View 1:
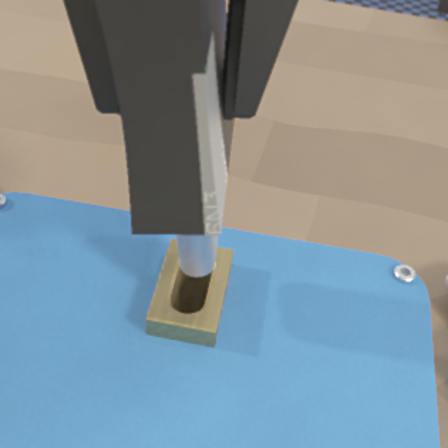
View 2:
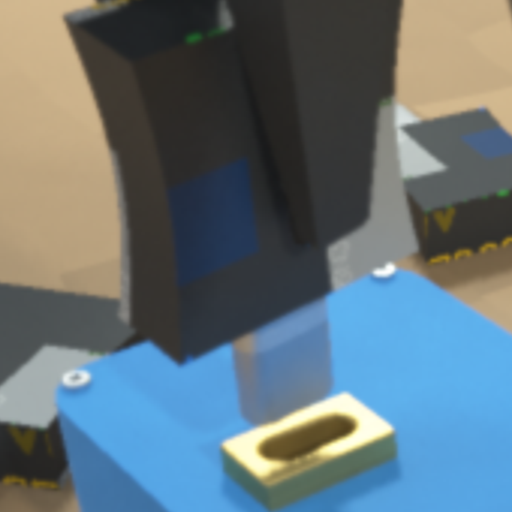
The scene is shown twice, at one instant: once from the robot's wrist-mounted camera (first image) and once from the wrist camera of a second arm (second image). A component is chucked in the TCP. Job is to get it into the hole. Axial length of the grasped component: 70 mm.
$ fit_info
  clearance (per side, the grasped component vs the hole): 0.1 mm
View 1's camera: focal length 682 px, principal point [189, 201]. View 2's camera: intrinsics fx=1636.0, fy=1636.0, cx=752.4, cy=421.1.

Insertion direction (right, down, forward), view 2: [-0.05, 0.83, 0.55]
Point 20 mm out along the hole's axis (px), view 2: [294, 328]
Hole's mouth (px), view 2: [308, 436]
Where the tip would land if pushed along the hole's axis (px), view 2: [293, 439]
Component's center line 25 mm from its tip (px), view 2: [273, 272]
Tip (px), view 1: [199, 251]
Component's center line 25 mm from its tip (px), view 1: [189, 151]
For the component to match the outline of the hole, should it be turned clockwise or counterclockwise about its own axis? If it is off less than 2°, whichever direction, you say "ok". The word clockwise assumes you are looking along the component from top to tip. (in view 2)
Clockwise
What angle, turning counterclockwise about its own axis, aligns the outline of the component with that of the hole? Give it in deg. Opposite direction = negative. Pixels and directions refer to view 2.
-5
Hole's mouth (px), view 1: [192, 281]
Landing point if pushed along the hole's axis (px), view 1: [198, 274]
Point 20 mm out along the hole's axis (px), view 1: [196, 213]
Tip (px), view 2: [287, 400]
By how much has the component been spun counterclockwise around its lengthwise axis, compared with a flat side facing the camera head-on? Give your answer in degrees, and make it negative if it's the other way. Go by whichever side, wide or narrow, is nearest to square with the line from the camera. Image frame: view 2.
+33
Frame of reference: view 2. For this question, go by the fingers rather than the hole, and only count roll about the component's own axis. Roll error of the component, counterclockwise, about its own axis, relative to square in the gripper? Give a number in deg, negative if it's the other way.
-7
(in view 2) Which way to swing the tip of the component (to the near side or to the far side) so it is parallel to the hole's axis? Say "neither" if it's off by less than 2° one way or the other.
Near side
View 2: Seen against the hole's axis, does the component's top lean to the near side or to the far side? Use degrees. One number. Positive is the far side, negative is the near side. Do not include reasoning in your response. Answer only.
-9
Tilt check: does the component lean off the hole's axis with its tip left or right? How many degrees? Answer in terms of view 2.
Left, 1°
